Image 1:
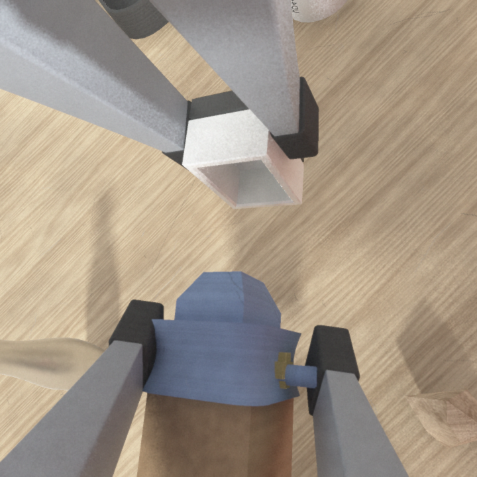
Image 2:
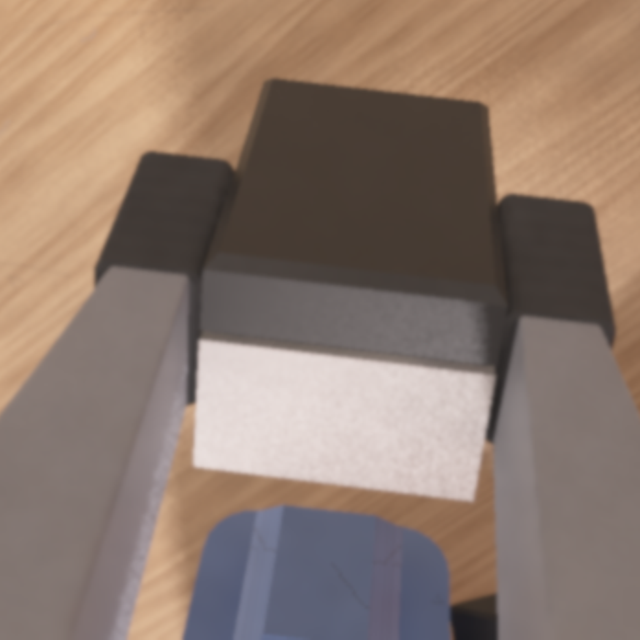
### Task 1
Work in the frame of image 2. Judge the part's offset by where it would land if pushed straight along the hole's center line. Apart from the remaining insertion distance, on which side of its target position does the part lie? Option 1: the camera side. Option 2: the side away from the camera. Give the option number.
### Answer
1

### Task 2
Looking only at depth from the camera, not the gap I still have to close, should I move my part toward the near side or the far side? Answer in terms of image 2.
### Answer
Toward the far side.

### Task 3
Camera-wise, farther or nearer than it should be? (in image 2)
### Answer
Nearer
